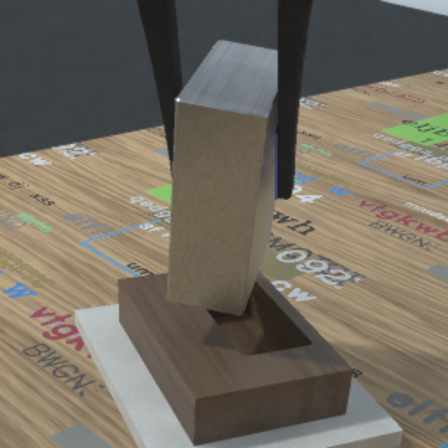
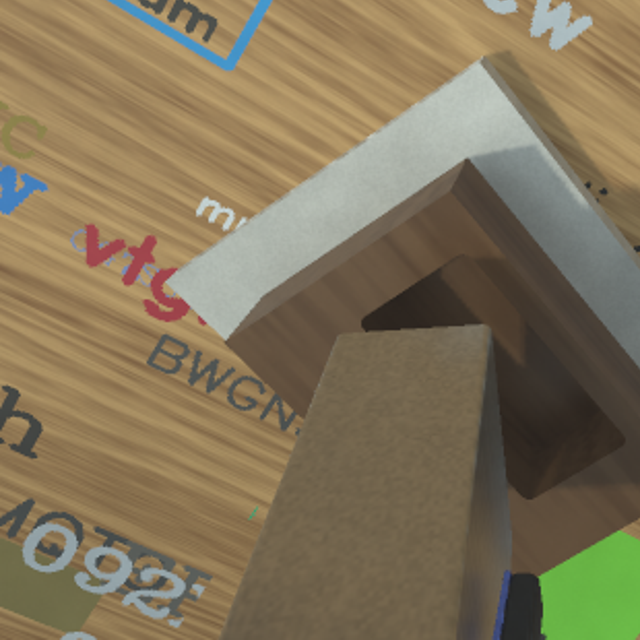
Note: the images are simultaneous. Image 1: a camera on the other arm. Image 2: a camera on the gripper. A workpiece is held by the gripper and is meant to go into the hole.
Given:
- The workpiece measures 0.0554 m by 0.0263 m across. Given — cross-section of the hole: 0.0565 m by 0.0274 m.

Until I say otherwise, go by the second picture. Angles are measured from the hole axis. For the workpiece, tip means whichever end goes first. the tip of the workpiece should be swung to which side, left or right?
right
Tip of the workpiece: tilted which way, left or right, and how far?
5.3° to the left
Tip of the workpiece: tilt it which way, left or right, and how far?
5.3° to the right
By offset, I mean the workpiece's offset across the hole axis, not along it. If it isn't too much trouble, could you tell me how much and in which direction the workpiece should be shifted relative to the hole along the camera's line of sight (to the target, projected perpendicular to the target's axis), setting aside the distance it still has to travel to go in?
4.1 mm toward the camera
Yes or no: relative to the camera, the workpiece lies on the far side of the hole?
Yes
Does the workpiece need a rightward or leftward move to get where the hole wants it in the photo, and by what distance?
Rightward, 9.3 mm
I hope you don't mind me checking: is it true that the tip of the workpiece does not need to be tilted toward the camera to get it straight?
Yes
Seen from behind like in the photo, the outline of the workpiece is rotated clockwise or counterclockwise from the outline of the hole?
clockwise
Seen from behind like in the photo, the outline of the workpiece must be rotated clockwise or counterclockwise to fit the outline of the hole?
counterclockwise
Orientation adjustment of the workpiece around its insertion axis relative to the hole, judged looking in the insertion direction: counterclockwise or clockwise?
counterclockwise
